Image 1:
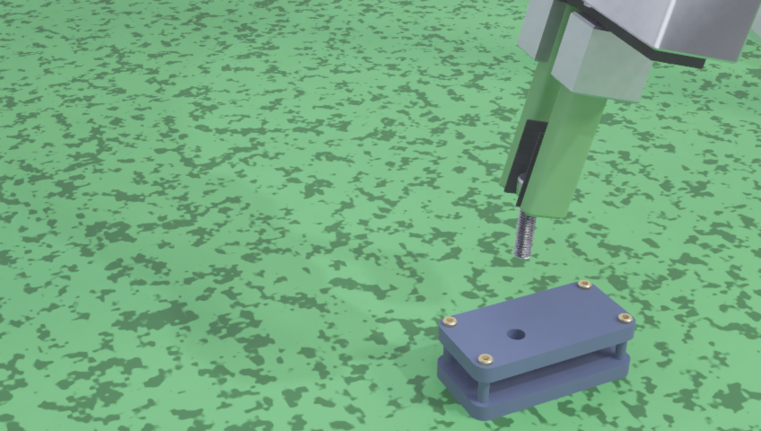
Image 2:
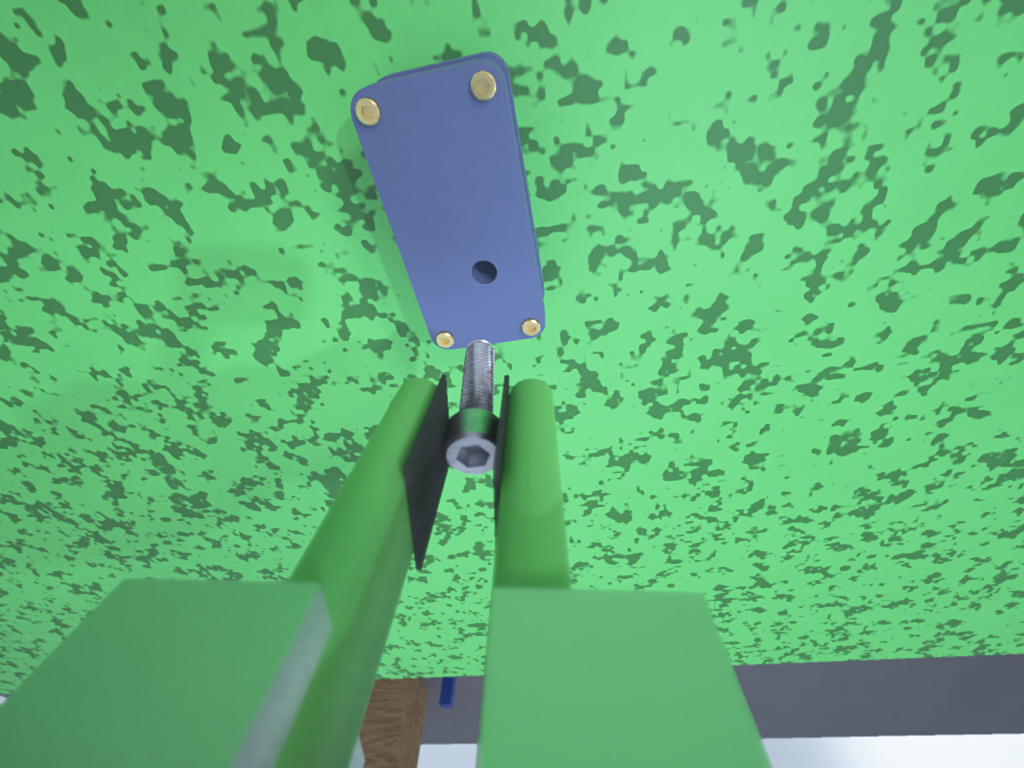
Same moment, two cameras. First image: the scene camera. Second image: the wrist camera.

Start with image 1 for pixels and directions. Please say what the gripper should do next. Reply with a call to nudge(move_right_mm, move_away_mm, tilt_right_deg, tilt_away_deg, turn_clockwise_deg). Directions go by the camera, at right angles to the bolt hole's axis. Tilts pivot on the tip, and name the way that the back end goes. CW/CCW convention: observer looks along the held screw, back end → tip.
nudge(0.2, 2.6, -3, 2, 0)
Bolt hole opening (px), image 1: x=516, y=334
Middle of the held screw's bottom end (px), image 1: x=522, y=254
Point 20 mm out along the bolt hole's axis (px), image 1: x=519, y=297
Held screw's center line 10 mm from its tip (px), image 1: x=524, y=235
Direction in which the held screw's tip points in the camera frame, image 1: [-0.05, 0.86, 0.51]
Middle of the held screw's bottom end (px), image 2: x=480, y=351
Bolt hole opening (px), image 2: x=484, y=272
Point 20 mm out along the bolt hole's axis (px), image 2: x=479, y=302
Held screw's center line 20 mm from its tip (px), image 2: x=476, y=398
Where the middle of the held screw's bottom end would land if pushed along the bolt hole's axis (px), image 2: x=491, y=276
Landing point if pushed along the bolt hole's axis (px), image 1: x=515, y=337
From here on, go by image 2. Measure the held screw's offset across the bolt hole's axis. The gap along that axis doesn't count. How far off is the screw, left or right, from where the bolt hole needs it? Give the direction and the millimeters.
3 mm right
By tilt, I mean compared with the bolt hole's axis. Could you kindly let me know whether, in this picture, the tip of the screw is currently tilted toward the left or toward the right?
The tip is tilted toward the left.
